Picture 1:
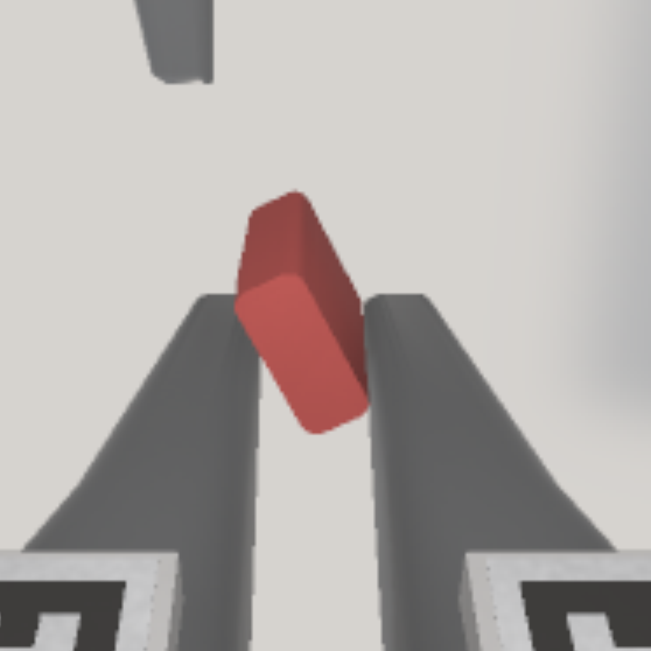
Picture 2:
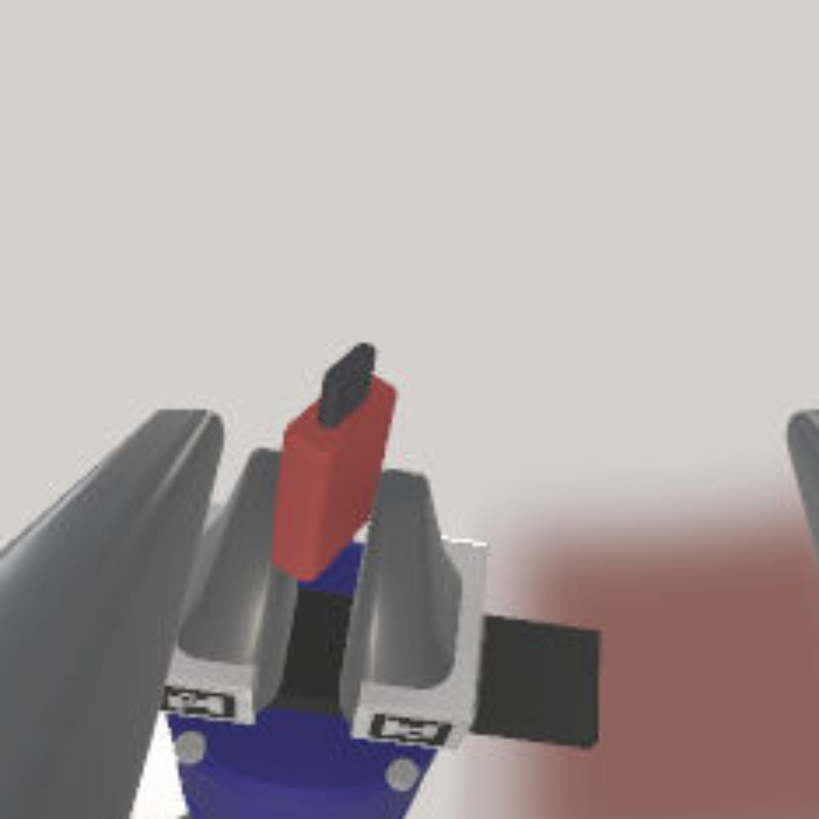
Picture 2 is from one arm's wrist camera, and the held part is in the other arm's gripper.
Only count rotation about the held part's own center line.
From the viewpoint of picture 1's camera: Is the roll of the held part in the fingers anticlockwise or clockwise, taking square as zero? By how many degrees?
anticlockwise, 27 deg
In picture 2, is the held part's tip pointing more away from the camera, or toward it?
toward
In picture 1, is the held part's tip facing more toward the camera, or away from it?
away
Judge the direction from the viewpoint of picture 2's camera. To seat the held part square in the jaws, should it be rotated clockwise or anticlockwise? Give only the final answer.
anticlockwise
